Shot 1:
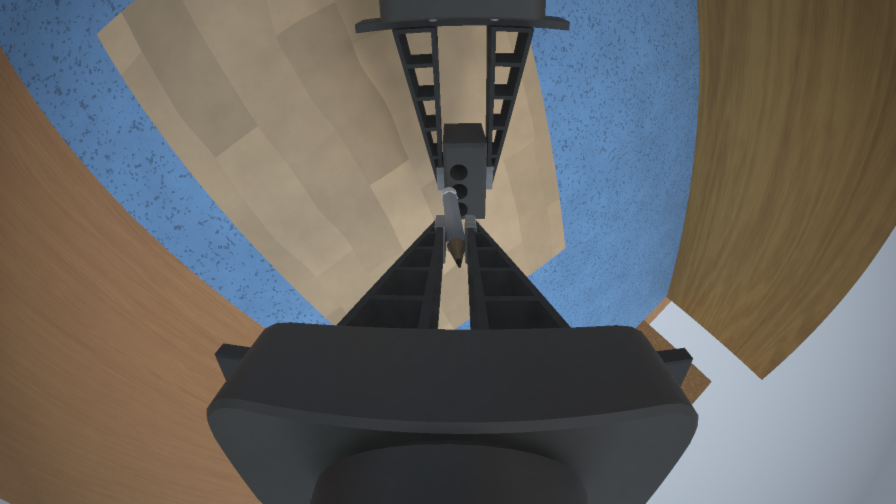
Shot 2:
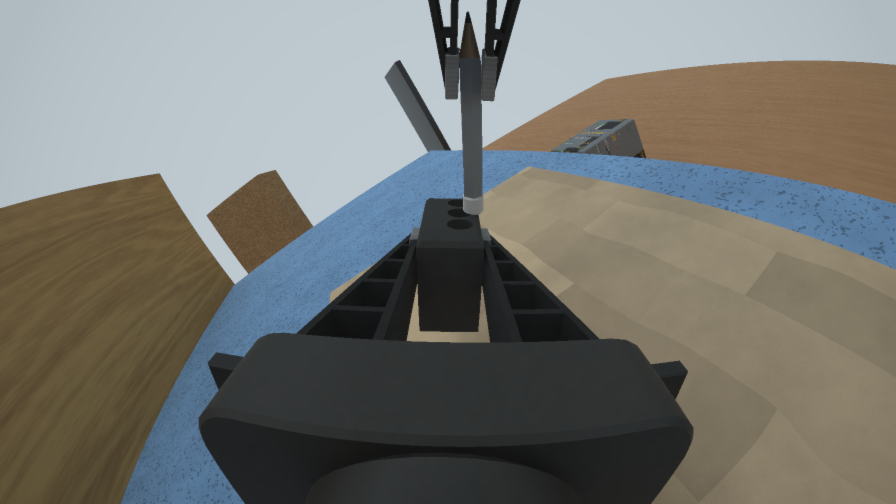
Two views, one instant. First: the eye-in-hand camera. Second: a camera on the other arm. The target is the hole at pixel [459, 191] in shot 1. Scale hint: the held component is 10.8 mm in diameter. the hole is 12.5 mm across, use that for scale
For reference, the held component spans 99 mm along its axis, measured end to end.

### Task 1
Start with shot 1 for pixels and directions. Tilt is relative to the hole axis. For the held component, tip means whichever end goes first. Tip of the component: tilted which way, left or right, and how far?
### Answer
3° to the left
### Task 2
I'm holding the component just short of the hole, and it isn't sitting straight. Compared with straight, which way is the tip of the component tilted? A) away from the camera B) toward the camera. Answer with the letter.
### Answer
A
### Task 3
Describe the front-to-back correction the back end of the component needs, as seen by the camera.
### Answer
Leaning away from the camera
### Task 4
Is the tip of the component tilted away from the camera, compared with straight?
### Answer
Yes
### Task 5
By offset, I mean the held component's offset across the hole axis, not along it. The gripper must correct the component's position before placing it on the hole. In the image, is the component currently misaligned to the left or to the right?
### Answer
To the left
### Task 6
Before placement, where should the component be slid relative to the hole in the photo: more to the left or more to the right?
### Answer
It should be slid more to the right.
